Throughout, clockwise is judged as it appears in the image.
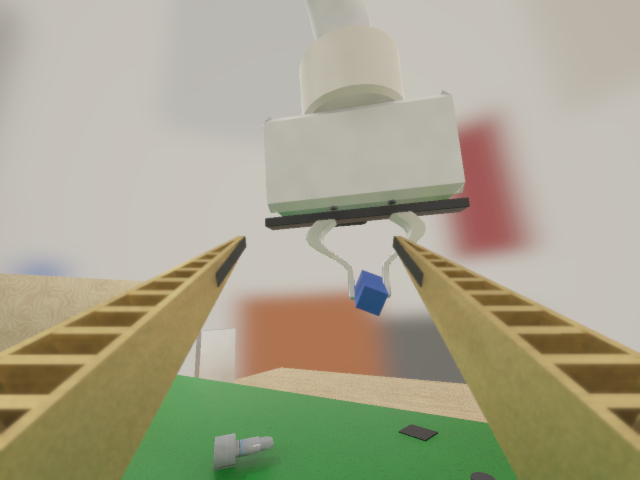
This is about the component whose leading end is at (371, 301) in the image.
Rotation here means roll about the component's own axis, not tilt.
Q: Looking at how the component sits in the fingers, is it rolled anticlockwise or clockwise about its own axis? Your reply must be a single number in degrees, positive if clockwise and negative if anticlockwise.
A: 25.8
